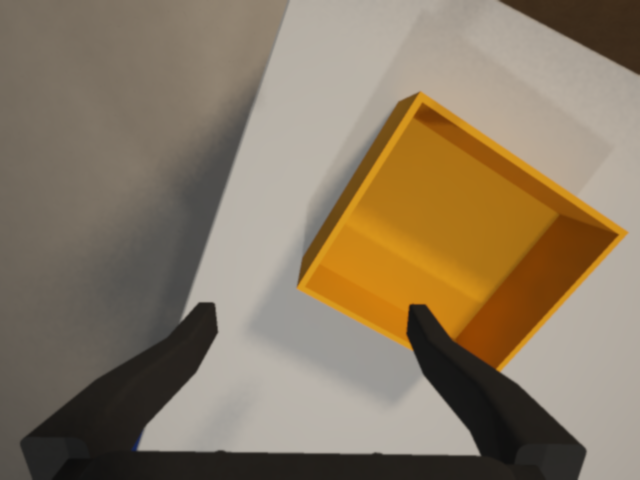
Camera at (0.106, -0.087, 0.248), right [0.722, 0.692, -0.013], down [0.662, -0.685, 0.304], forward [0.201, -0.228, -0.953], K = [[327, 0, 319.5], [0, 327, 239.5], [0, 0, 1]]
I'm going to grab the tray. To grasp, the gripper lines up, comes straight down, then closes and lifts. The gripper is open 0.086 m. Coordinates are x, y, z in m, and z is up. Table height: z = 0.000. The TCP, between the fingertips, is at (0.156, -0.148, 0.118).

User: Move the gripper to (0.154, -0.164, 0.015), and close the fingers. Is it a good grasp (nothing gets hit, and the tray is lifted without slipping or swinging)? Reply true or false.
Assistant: true
